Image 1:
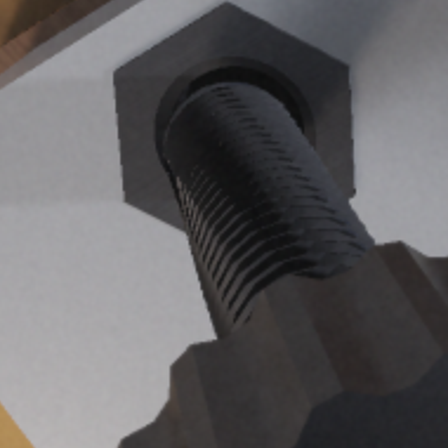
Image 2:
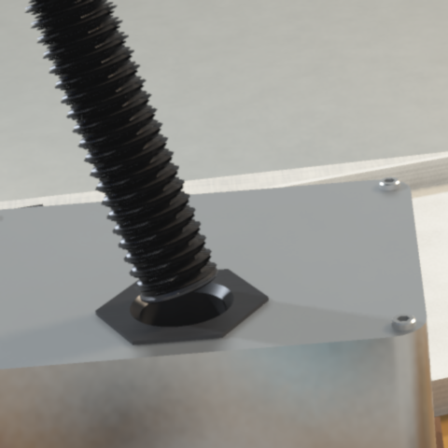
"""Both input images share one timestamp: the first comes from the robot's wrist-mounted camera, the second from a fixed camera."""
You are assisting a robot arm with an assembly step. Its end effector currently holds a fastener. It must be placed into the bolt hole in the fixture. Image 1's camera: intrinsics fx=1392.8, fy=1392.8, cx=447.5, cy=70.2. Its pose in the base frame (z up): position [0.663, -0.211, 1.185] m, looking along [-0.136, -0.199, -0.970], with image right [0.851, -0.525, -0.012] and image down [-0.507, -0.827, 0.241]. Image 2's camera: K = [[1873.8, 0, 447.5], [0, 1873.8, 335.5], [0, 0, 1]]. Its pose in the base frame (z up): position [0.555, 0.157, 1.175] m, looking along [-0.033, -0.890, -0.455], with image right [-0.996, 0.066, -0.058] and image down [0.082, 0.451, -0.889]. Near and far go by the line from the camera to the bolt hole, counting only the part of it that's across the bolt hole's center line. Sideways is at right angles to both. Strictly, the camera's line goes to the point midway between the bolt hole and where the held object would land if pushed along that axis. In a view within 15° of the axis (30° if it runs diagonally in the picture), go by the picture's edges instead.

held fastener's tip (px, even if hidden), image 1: (228, 143)
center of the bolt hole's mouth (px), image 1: (234, 135)
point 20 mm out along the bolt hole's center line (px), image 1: (211, 177)
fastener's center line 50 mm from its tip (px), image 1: (286, 265)
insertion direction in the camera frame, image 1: [0.01, -0.24, 0.97]
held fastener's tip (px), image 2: (180, 287)
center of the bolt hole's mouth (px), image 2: (181, 303)
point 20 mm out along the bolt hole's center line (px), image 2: (171, 225)
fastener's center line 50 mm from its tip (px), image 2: (101, 87)
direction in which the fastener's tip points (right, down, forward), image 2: [0.31, 0.90, 0.31]
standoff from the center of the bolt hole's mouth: 4 mm
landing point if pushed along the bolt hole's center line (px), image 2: (182, 303)
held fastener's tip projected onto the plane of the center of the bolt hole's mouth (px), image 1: (233, 135)
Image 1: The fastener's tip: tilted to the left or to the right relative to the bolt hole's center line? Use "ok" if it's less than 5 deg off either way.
left
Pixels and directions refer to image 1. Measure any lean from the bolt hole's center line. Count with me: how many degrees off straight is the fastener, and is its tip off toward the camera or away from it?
9 degrees, away from the camera.
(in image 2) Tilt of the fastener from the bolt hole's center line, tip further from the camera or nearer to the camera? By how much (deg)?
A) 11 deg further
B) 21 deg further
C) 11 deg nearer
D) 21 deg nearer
C
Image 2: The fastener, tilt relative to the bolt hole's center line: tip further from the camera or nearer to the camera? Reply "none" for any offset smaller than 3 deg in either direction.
nearer
